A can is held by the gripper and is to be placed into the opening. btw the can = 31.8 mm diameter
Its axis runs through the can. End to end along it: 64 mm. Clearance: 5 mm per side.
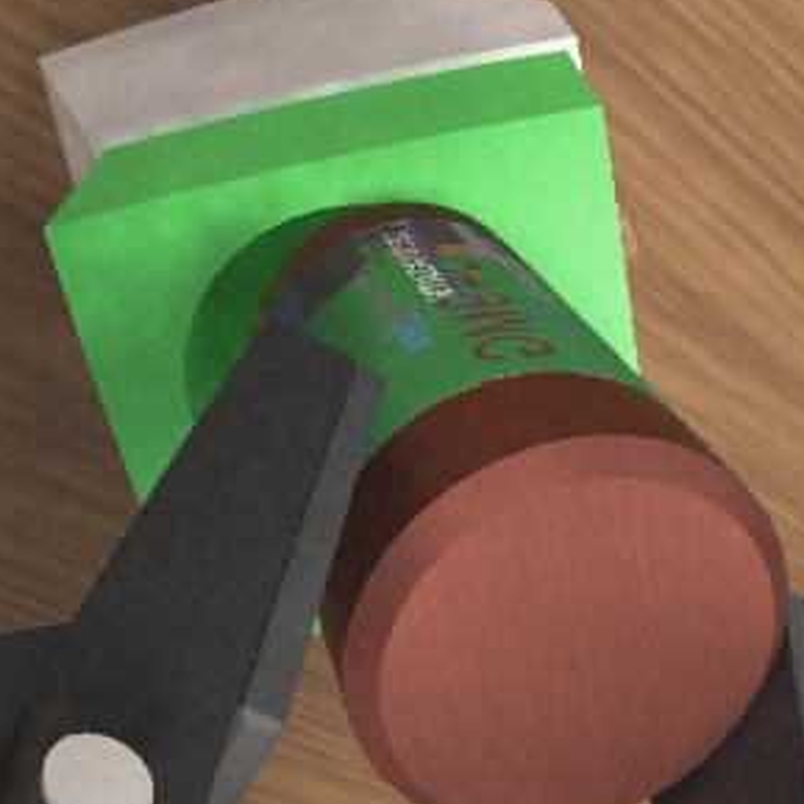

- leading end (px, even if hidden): (394, 338)
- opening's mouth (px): (363, 377)
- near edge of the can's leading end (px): (397, 215)
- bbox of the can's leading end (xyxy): [268, 216, 516, 454]
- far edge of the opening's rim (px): (361, 530)
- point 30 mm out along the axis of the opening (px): (357, 514)
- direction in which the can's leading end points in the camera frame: [-0.34, -0.51, 0.79]
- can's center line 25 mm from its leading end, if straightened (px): (394, 449)
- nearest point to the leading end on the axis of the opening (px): (361, 398)
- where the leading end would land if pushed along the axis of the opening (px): (394, 319)
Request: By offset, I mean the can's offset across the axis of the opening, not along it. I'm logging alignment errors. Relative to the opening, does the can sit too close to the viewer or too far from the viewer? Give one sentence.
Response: It sits too close to the viewer.
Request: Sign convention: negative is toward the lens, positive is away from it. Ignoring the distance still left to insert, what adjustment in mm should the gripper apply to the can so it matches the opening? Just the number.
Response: 7.3
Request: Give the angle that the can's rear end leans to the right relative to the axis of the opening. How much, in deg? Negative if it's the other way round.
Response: 11
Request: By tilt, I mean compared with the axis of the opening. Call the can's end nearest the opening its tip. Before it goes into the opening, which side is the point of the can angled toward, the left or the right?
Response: It's angled toward the left.
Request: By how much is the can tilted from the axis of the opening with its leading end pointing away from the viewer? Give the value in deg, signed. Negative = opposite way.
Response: 4
